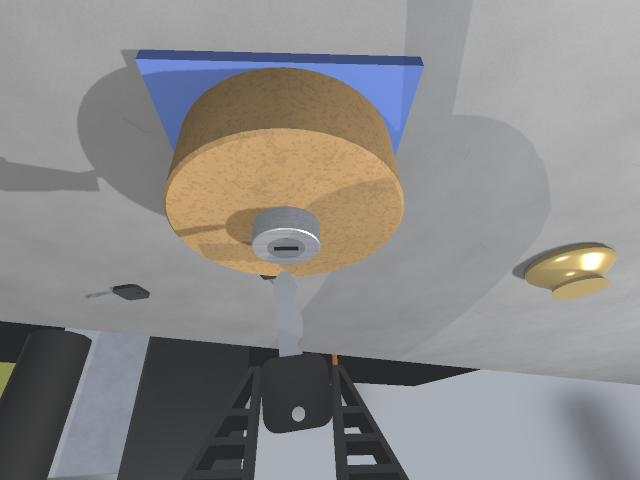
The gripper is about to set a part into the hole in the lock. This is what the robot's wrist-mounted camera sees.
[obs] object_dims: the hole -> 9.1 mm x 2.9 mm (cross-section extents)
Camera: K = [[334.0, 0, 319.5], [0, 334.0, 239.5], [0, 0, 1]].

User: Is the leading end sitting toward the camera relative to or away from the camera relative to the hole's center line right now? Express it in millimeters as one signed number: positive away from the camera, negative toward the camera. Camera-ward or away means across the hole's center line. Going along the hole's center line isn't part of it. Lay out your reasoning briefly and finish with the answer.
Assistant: Leading end at (284, 272), hole at (286, 248)
Gap along the axis ≈ 12.0 mm
Pushed straight in, it lands at (285, 243)
Its miss has a component of 5.4 px toward the camera
Scale that way ≈ 1.42 px/mm
Offset = 5.4 / 1.42 = 3.8 mm
=> -3.8
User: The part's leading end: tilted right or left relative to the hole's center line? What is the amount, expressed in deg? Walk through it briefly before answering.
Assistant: Leading end at (284, 272)
30 mm back along its center line: (293, 362)
If it were straight, that would be at (283, 361)
The difference has a component of 10.0 px right
At about 3.29 px/mm, that's 10.0 / 3.29 = 3.0 mm
Its rear end leans asin(3.0 / 30) = 6° that way, so its leading end points left
=> Left, 6°
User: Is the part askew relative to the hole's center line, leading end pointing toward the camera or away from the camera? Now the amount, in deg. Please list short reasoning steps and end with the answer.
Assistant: If it were straight, the part would be seen about 63° from end-on
It's seen about 71° from end-on
Its rear end leans 71 - 63 = 8° away from the camera, so its leading end points toward the camera
=> Toward, 8°
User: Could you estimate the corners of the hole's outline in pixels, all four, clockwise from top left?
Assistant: (273, 246), (298, 246), (298, 250), (274, 250)
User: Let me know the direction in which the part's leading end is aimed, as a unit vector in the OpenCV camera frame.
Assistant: [-0.13, -0.90, 0.41]
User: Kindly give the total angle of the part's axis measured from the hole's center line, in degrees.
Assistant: 10°
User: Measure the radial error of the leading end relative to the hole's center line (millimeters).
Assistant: 3.8 mm
